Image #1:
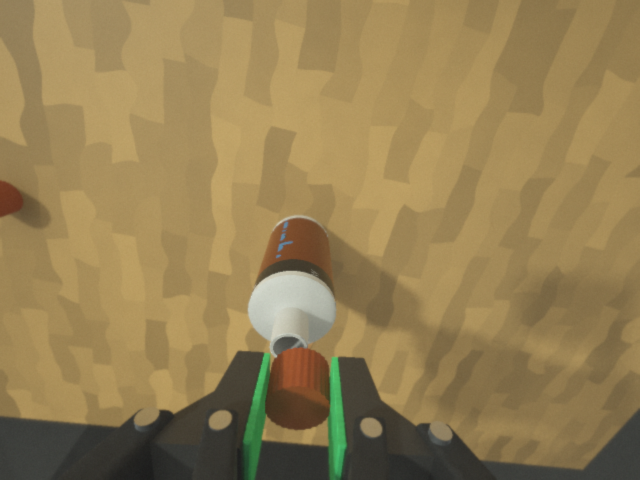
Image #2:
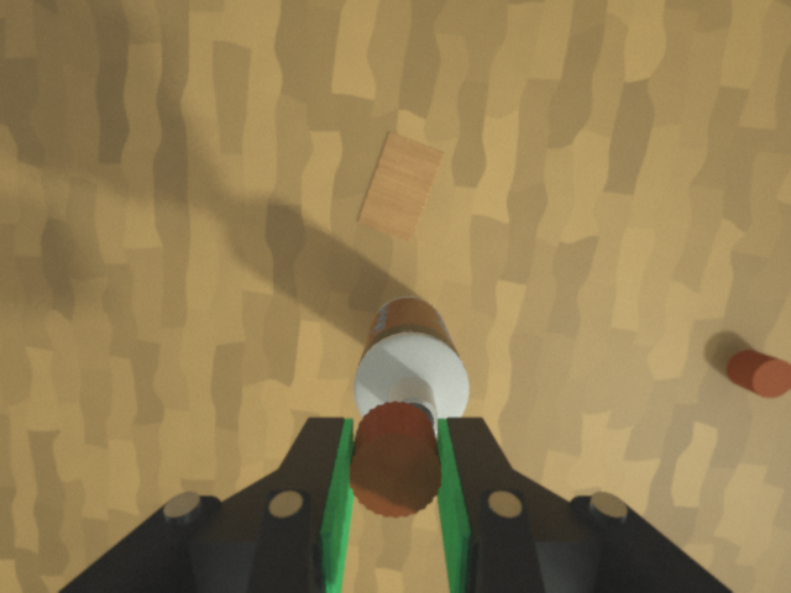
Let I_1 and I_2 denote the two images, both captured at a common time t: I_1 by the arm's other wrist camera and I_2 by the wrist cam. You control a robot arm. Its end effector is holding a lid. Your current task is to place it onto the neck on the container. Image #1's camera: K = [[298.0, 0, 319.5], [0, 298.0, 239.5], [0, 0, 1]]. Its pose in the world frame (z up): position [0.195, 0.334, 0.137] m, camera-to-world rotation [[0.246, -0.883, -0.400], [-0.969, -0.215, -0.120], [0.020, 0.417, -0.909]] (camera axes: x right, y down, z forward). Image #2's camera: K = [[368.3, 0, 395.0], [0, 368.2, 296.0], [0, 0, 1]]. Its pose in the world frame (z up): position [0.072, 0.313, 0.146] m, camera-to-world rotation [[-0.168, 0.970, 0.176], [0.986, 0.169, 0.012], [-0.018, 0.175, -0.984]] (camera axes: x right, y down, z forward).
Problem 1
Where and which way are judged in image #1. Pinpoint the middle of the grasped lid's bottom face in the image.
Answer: (300,369)

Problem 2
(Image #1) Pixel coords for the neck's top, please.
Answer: (288,348)

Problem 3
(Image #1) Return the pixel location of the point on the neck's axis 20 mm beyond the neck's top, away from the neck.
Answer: (283,401)

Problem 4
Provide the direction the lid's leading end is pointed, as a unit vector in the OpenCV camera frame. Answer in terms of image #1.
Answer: [0.00, -0.42, 0.91]

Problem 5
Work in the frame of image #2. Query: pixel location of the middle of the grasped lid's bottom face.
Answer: (395,438)

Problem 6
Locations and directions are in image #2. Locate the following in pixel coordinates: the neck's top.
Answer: (412,422)

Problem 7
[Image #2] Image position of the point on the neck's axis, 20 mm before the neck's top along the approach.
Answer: (415,473)

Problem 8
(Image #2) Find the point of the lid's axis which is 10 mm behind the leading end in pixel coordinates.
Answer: (395,464)

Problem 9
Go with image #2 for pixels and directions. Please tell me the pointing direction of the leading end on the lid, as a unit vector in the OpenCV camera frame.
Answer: [0.00, -0.17, 0.99]

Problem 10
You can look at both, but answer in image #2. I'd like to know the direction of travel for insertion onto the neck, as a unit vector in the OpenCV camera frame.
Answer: [0.02, -0.18, 0.98]

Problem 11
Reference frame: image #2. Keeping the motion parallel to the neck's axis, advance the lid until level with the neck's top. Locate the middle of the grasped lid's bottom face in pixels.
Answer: (396,420)

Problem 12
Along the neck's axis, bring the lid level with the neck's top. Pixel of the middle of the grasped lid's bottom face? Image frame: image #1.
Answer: (301,350)

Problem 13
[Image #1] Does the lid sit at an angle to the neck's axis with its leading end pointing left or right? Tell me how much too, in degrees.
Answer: Right, 1 degree
